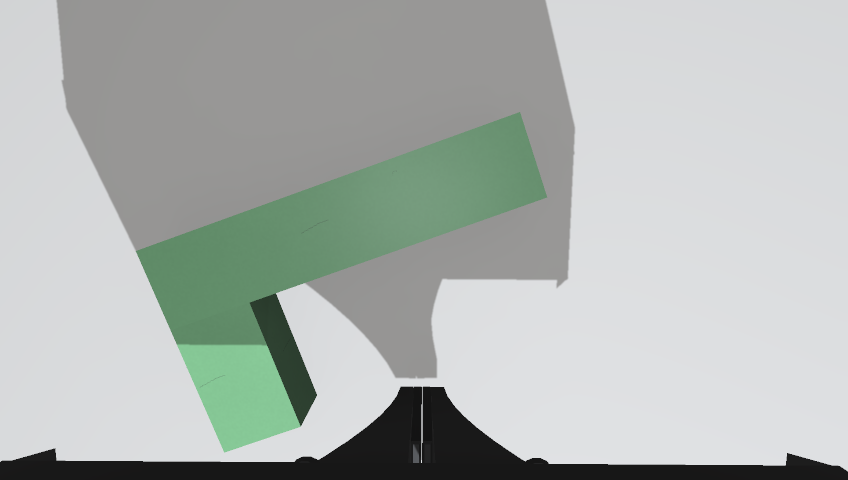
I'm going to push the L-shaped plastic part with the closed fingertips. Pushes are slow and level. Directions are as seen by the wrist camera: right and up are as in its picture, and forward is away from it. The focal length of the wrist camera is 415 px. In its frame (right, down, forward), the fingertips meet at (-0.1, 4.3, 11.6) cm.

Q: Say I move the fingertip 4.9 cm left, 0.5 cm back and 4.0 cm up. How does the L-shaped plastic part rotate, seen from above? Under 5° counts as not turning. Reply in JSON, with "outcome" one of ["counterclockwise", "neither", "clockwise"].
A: {"outcome": "clockwise"}

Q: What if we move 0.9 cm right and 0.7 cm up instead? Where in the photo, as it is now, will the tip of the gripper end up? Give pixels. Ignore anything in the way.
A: (454, 368)
